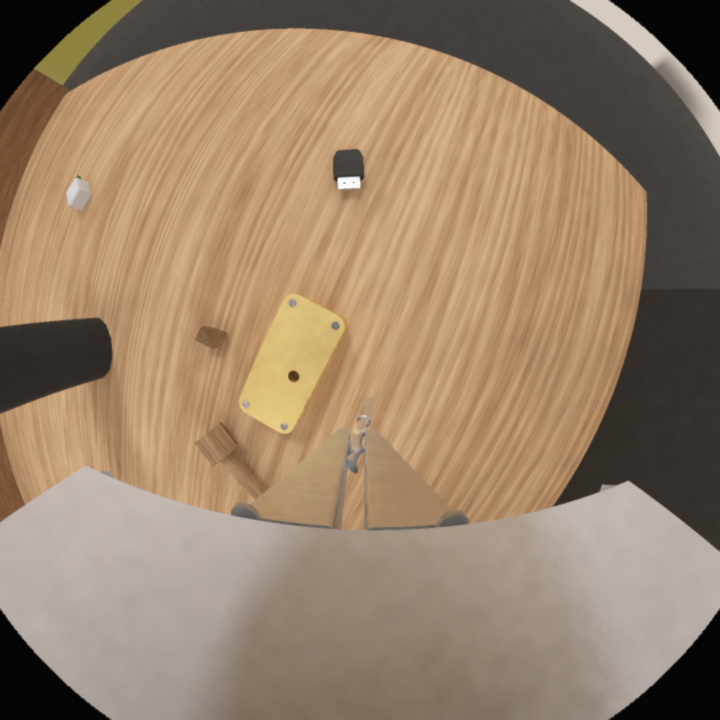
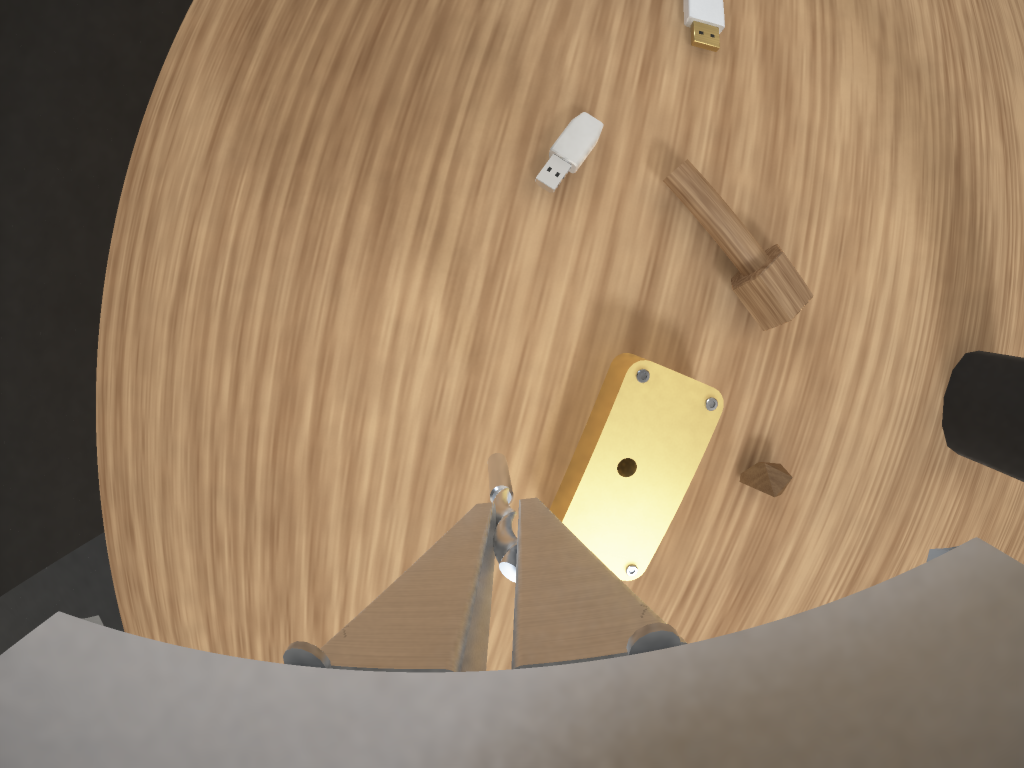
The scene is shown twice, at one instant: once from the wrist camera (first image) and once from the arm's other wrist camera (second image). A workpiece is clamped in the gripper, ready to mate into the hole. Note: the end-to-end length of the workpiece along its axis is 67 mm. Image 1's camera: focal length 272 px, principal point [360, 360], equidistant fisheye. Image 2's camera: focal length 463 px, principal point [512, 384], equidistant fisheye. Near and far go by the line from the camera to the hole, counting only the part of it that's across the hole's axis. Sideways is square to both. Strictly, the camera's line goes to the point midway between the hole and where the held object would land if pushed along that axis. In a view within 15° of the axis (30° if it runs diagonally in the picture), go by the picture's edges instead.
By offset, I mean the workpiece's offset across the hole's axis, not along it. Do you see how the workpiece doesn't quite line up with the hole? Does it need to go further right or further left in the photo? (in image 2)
It needs to go further right.
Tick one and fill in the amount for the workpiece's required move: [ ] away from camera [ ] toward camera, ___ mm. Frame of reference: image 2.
Away from camera, 17.5 mm
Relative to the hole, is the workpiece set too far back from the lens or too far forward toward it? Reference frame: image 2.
Too far forward toward the lens, 17.5 mm.
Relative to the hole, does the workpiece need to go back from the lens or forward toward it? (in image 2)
Back from the lens, 17.5 mm.
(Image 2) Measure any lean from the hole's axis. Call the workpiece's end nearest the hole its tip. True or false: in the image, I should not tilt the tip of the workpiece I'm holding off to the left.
True
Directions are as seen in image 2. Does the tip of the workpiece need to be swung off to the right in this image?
Yes.
